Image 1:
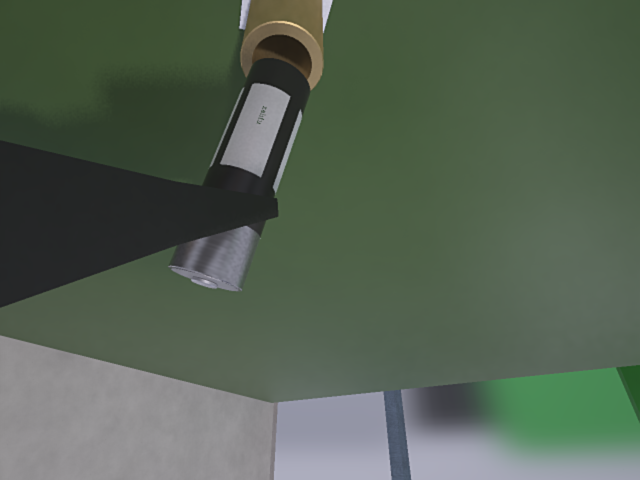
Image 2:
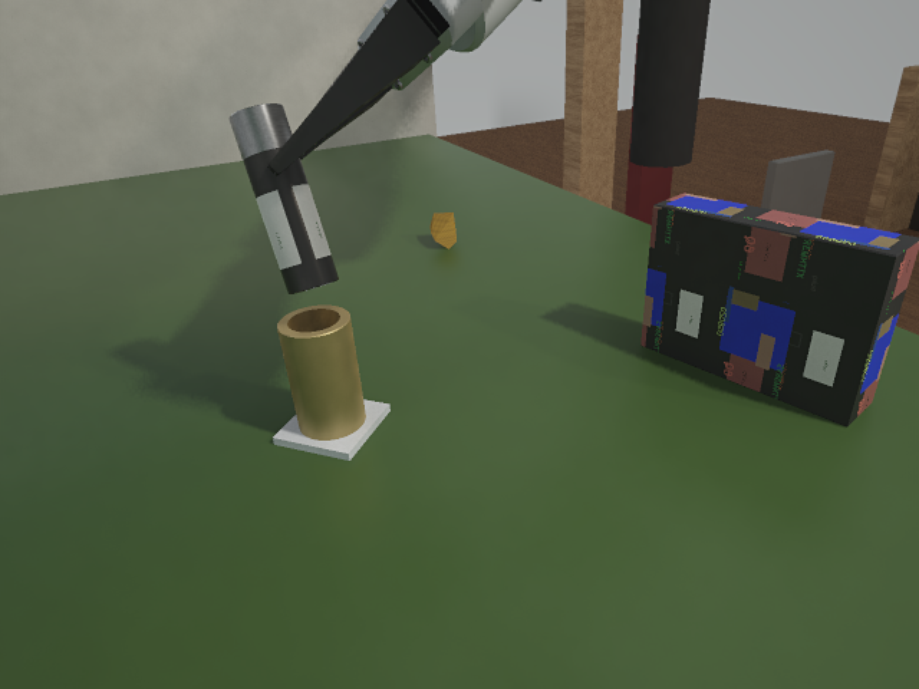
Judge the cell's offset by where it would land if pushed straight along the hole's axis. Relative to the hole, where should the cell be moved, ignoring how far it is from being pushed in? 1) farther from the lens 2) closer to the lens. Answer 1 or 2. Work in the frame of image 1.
1
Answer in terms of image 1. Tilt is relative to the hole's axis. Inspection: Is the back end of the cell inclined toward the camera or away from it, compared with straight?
The back end is inclined 17° away from the camera.
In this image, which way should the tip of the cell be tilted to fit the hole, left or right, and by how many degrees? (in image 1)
Left, 13 degrees
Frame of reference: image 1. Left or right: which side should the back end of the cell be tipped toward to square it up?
Right
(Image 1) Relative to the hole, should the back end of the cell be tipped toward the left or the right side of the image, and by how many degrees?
Toward the right side, 13 degrees
